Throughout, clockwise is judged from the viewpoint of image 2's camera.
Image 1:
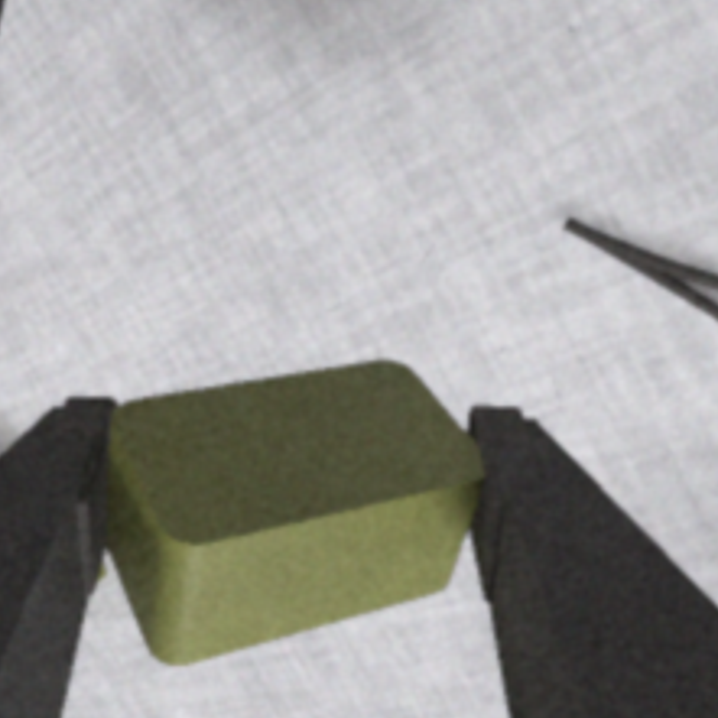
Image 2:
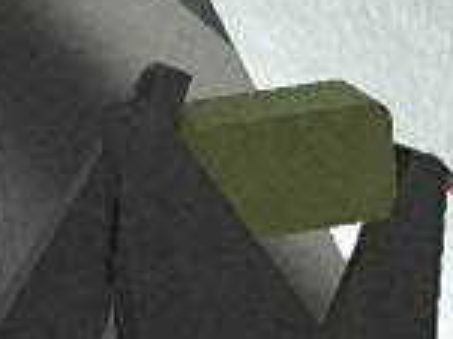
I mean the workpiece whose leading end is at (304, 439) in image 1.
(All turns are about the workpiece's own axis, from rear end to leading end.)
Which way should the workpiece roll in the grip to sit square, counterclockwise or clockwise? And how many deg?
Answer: 26° clockwise

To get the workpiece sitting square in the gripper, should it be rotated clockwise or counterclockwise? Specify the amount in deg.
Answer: 26° clockwise
